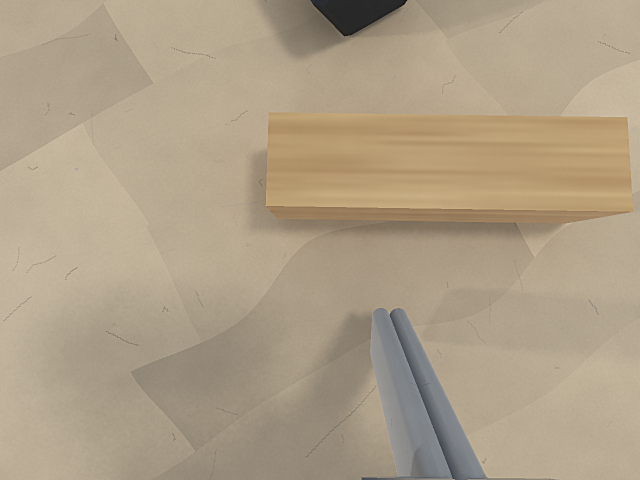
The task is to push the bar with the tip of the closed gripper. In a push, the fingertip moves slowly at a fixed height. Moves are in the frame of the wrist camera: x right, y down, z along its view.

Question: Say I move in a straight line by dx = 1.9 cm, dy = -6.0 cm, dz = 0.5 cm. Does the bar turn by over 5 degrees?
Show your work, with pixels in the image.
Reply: The push goes from (387, 331) to (434, 173).
In the image, it goes mostly up.
The center of mass is at (432, 173).
The push's line passes through the center of mass.
Pushing up, through the center of mass, slides it with almost no turn.
Answer: No

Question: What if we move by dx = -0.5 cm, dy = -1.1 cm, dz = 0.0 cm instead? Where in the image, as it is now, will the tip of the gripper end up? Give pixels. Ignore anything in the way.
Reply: (373, 300)

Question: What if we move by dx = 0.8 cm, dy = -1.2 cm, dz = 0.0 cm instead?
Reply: (408, 298)
